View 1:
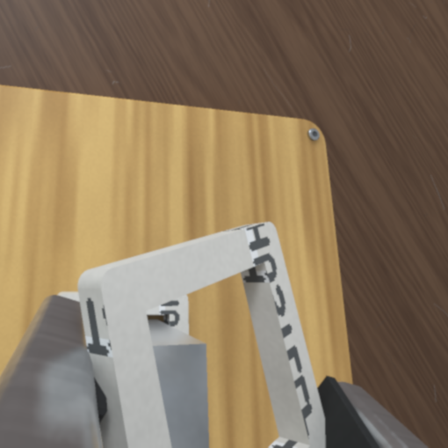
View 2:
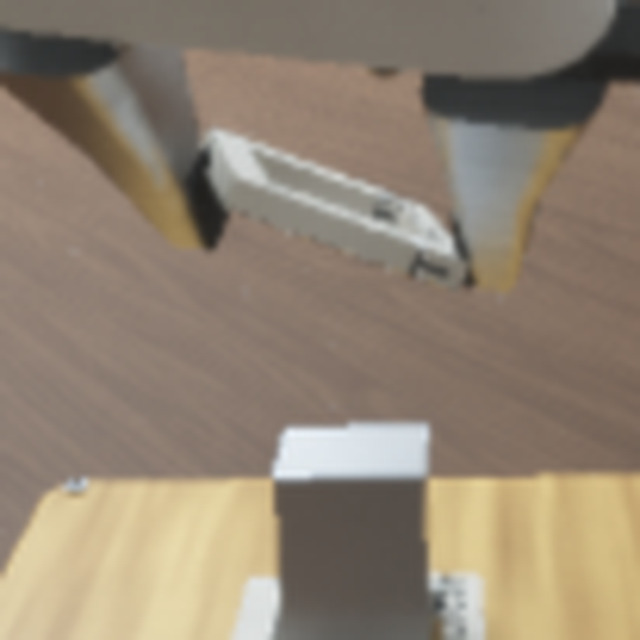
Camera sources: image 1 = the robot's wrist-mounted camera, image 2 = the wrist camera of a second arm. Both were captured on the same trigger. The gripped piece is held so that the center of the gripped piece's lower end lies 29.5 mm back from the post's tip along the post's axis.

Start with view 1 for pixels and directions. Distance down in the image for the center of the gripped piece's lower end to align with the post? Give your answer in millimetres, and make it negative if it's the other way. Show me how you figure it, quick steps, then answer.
Leading end at [207, 379], post at [158, 404]
Gap along the axis ≈ 29.5 mm
Pushed straight on, it lands at [140, 334]
Its miss has a component of 71.2 px up in the image
Scale that way ≈ 5.82 px/mm
Offset = 71.2 / 5.82 = 12.2 mm
Answer: 12.2
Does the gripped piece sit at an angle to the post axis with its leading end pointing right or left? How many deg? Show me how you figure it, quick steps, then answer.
Leading end at [207, 379]
10 mm back along its center line: [276, 393]
If it were straight, that would be at [248, 407]
The difference has a component of 33.0 px right
At about 8.09 px/mm, that's 33.0 / 8.09 = 4.1 mm
Its tail end leans asin(4.1 / 10) = 24° that way, so its leading end points left
Answer: 24 degrees left
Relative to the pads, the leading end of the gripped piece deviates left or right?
left
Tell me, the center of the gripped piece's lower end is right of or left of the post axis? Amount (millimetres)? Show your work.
Leading end at [207, 379], post at [158, 404]
Gap along the axis ≈ 29.5 mm
Pushed straight on, it lands at [140, 334]
Its miss has a component of 17.4 px left
Scale that way ≈ 4.96 px/mm
Offset = 17.4 / 4.96 = 3.5 mm
Answer: 3.5 mm left
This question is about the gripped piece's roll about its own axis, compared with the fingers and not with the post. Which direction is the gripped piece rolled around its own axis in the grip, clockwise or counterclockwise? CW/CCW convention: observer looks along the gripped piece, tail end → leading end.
counterclockwise
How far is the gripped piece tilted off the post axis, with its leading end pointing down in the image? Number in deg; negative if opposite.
4
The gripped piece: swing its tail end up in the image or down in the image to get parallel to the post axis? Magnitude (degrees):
4 degrees down
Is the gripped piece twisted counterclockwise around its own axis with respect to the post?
yes
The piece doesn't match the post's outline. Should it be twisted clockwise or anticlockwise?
clockwise
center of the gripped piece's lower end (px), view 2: [323, 222]
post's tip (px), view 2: [353, 450]
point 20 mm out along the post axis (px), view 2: [348, 311]
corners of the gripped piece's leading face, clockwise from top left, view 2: [197, 155], [411, 234], [461, 296], [223, 209]
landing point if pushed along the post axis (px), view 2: [331, 422]
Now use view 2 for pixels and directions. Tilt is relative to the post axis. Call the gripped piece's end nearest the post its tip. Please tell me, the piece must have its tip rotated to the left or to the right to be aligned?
To the right.
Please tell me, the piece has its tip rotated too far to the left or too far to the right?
Too far to the left.
